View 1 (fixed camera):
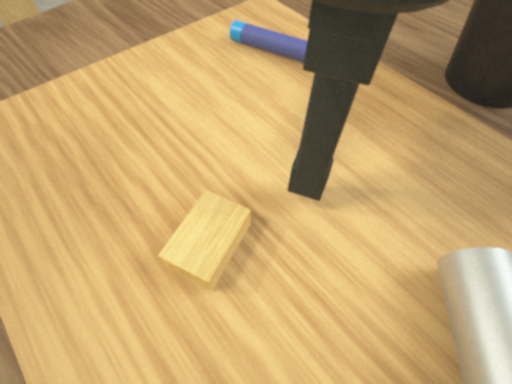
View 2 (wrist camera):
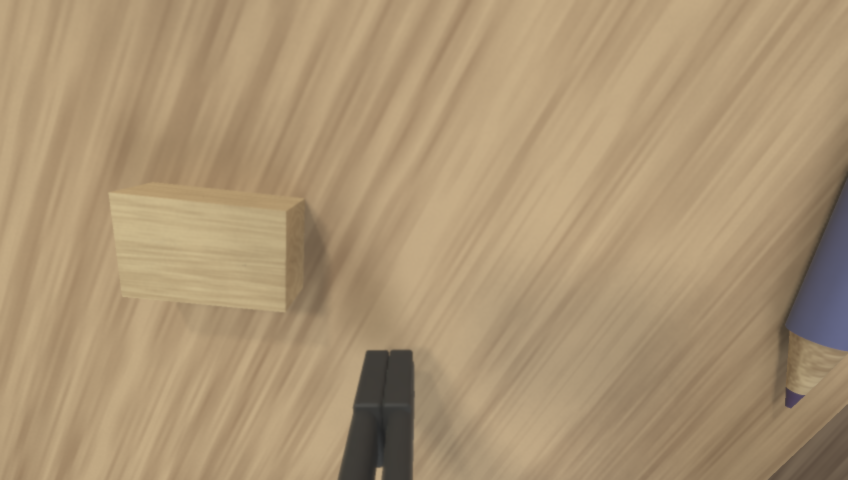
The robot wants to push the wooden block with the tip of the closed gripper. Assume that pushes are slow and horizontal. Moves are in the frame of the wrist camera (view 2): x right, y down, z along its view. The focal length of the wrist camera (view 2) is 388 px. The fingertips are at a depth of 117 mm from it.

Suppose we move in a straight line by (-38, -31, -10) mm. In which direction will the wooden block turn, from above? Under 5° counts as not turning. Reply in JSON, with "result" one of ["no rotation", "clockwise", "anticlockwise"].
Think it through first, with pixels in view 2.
The push goes from (390, 377) to (249, 279).
In view 2, it goes mostly left.
The center of mass is at (217, 245). Projected to the push's height, it's at (209, 250).
The push's line passes through the center of mass.
Pushing left, through the center of mass, slides it with almost no turn.
Answer: {"result": "no rotation"}

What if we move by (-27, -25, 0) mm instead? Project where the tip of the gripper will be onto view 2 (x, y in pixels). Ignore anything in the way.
(300, 294)
